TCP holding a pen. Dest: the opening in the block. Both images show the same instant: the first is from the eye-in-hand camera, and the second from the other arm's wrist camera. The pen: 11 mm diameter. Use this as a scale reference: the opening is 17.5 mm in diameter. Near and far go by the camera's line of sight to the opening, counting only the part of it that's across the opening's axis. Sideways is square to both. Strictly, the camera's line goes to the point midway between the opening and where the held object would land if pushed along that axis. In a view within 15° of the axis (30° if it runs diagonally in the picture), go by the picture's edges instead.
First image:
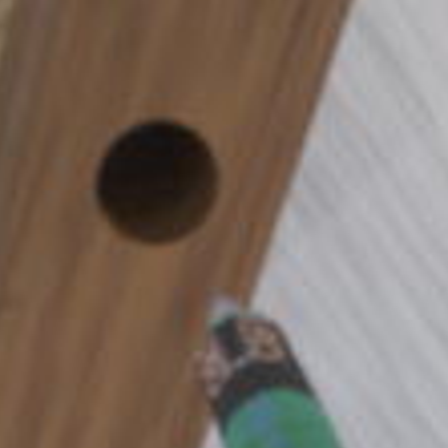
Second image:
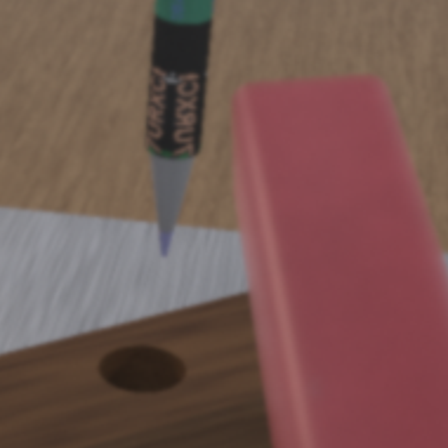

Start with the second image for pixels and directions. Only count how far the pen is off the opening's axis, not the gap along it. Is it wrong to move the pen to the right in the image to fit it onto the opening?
Yes
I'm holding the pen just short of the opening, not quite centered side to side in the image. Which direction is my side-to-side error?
Rightward.
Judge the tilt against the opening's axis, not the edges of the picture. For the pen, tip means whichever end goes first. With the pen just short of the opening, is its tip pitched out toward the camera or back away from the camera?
Back away from the camera
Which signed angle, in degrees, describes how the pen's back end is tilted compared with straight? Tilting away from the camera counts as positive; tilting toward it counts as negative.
-3°
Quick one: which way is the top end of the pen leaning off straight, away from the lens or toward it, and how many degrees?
Toward the lens, 3°
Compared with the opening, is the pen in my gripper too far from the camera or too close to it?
It's too far from the camera.
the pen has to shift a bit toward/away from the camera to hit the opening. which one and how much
toward, 12 mm
